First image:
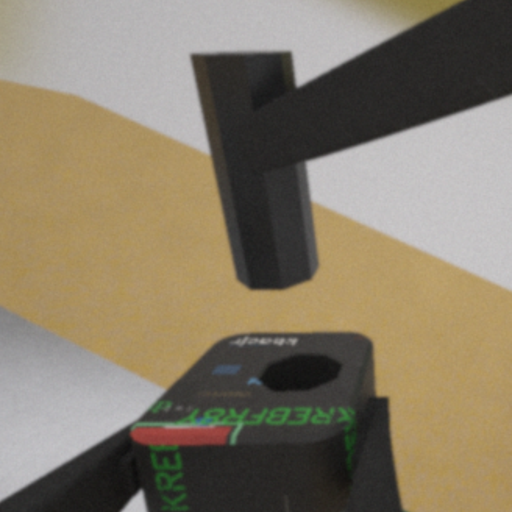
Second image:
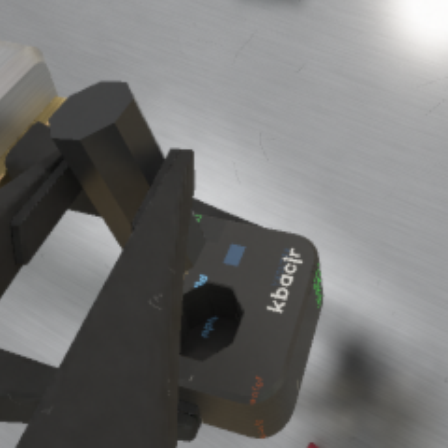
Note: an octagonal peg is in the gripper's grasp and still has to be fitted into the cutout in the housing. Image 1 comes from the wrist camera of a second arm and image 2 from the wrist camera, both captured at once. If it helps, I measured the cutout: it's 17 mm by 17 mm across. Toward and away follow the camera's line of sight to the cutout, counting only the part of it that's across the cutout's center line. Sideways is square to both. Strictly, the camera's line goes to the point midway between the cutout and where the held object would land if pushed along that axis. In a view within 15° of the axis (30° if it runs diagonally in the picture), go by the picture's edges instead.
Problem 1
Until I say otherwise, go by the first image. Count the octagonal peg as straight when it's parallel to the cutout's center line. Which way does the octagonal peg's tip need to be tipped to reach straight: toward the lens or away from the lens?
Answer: Toward the lens, by 9°.

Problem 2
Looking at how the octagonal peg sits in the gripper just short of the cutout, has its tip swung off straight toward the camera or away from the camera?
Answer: Its tip has swung 9° away from the camera.

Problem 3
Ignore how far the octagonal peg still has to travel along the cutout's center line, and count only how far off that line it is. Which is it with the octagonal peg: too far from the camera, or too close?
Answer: Too close to the camera, 3.2 mm.

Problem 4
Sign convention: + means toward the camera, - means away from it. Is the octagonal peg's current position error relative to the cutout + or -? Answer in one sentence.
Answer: The error is +.

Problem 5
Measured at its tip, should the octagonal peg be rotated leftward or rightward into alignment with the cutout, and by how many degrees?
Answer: Leftward, 3°
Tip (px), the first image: [279, 272]
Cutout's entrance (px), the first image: [301, 370]
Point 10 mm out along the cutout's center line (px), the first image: [297, 328]
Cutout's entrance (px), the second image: [203, 318]
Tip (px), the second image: [170, 249]
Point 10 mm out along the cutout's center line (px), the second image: [195, 295]
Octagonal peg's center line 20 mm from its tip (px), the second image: [135, 186]
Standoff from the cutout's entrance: 23.8 mm
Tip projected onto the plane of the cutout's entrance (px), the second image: [191, 309]
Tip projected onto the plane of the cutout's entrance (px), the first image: [290, 379]

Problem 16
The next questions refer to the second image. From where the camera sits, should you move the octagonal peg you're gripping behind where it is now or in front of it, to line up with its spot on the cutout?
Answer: In front
